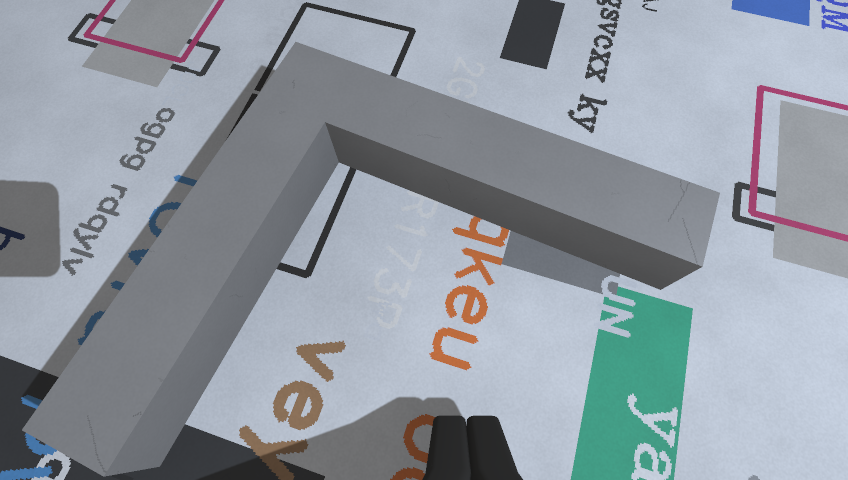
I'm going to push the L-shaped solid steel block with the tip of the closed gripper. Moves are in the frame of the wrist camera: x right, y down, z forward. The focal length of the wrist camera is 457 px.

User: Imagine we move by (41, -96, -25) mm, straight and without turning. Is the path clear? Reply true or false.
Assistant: true
